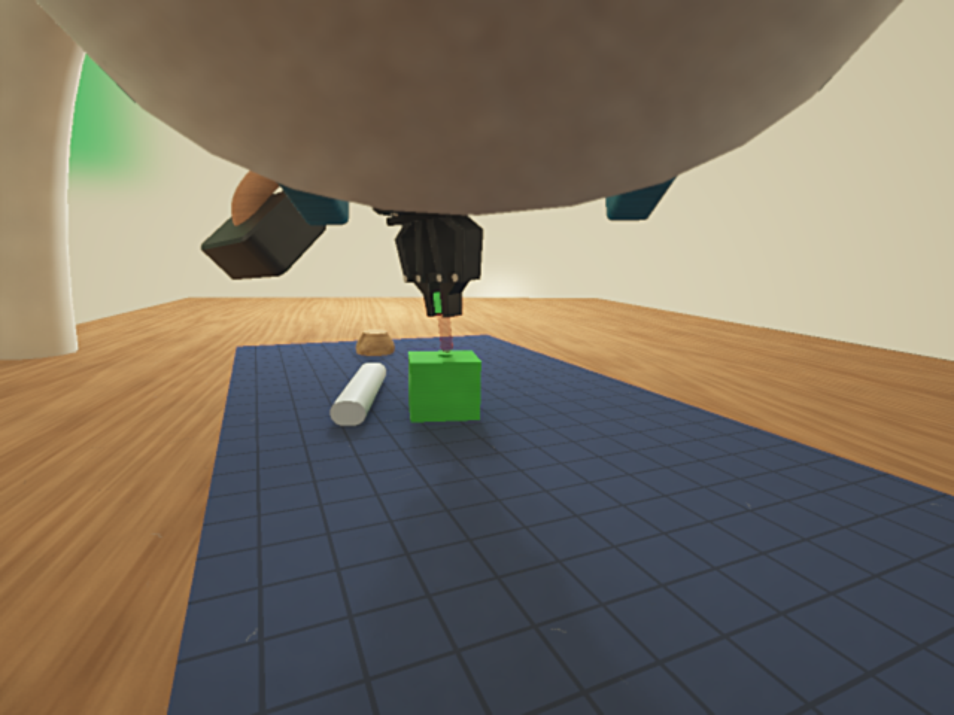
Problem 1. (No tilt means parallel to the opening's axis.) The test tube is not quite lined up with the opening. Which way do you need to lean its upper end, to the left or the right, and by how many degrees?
To the right, 6°

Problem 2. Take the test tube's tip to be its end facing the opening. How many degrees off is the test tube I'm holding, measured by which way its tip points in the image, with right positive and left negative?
6°

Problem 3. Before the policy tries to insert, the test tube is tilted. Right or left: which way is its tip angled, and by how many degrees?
Right, 6 degrees
